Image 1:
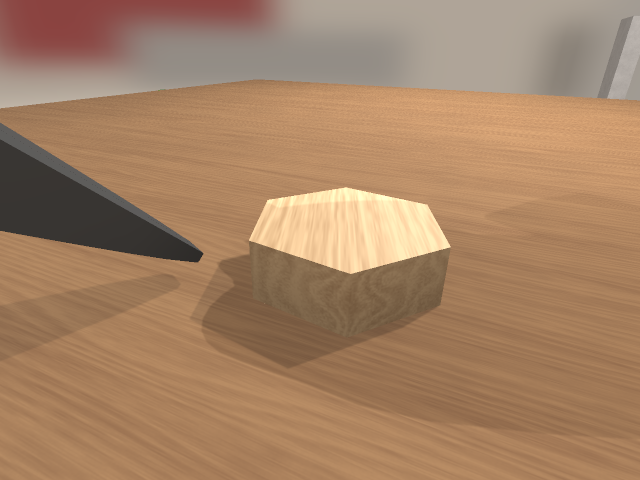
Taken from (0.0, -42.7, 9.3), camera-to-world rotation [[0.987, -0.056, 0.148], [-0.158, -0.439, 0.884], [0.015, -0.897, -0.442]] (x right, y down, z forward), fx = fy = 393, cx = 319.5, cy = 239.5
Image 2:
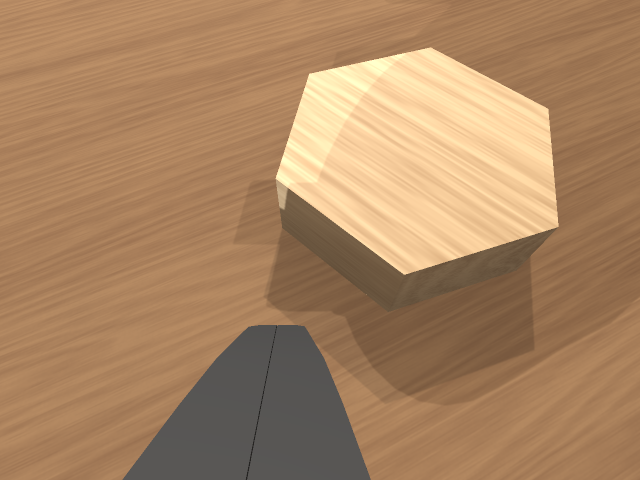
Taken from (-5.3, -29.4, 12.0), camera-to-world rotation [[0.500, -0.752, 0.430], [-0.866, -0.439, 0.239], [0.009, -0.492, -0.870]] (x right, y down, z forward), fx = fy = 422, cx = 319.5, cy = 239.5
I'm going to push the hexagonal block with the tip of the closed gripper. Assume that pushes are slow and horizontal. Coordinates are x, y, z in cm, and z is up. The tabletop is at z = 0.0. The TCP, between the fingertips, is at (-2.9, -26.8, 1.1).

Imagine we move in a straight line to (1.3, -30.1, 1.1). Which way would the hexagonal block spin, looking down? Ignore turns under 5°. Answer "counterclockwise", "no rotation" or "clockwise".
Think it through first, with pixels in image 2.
The push goes from (277, 330) to (452, 264).
In image 2, it goes mostly right.
The center of mass is at (410, 170). Projected to the push's height, it's at (409, 175).
The push's line passes below the center of mass.
Pushing right, below the center of mass, turns it counterclockwise.
Answer: counterclockwise
